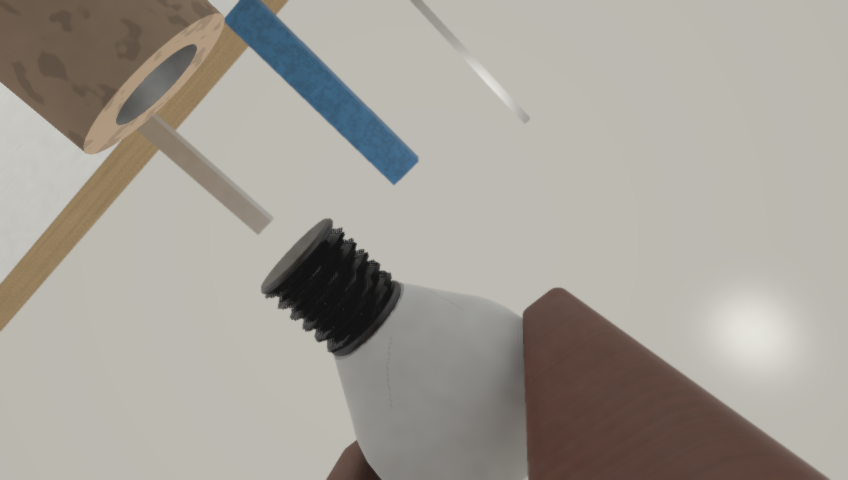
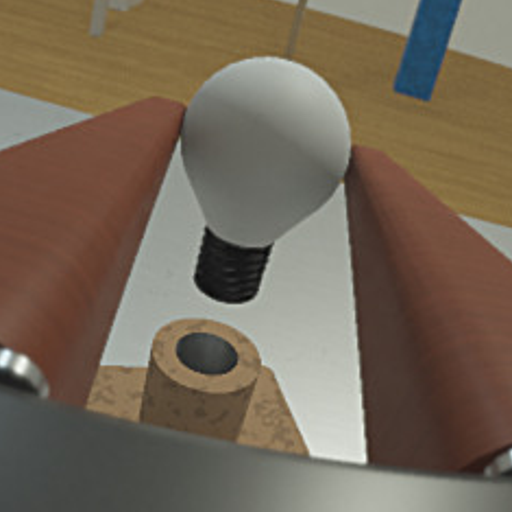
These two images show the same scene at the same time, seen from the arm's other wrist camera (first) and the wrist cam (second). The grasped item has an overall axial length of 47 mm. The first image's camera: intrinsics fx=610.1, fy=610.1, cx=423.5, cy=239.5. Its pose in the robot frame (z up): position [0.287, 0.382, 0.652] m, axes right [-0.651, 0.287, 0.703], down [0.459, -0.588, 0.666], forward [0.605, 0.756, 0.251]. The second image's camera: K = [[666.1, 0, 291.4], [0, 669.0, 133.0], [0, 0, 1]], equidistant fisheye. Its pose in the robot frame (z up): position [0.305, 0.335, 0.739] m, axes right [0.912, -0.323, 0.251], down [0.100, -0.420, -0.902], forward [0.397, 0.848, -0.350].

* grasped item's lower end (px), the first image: (294, 252)
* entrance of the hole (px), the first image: (157, 85)
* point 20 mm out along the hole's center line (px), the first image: (267, 183)
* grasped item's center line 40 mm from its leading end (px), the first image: (491, 430)
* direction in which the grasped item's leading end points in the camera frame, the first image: [-0.69, -0.68, -0.26]
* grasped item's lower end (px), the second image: (225, 284)
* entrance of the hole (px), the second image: (206, 353)
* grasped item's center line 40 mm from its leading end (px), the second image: (276, 102)
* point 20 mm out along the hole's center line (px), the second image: (223, 287)
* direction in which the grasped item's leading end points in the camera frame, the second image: [-0.27, 0.90, 0.35]
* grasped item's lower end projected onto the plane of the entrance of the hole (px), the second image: (200, 384)
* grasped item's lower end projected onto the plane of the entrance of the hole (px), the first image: (117, 98)
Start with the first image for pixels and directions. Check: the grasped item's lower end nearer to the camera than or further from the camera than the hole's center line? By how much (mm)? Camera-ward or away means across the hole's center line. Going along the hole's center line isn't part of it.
nearer, 10 mm
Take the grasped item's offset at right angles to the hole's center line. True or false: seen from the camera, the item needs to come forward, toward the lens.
False
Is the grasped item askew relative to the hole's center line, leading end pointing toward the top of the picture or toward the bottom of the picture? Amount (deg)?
up, 0.9 deg
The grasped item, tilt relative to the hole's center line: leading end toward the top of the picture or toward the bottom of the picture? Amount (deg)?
up, 0.9 deg
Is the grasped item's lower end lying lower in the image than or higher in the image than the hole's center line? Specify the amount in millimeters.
lower, 5 mm
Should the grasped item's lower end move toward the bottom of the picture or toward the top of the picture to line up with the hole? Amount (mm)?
up, 5 mm
